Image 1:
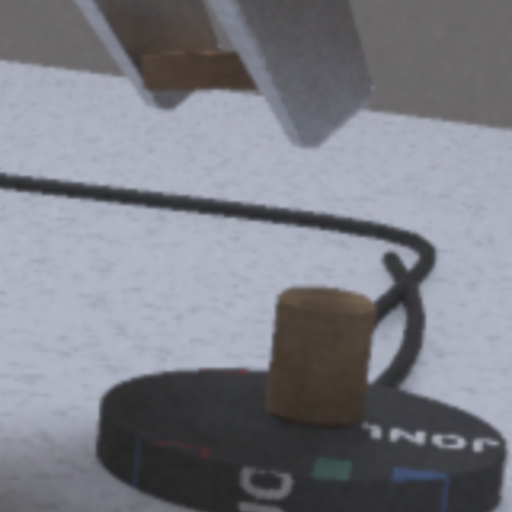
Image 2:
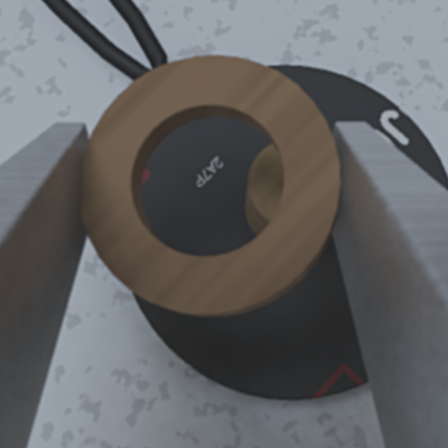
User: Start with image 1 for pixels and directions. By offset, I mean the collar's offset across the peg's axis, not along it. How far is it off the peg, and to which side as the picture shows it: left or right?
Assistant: 18 mm to the left

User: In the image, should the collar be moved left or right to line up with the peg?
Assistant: Right

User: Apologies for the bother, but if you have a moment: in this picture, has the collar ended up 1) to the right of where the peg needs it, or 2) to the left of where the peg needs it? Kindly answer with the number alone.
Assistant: 2

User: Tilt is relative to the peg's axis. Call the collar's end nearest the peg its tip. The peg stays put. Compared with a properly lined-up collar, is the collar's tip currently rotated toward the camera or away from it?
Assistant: The tip is rotated 5° toward the camera.

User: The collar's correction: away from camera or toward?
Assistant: Toward the camera.

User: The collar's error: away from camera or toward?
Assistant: Away from the camera.

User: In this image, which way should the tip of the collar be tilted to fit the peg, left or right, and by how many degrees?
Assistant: Left, 8 degrees
